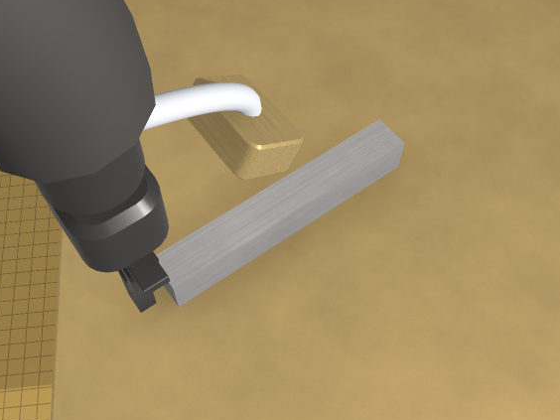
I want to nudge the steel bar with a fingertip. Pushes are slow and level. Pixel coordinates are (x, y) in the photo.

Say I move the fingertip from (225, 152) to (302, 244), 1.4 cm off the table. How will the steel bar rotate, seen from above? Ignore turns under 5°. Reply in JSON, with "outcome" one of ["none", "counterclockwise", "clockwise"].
{"outcome": "counterclockwise"}
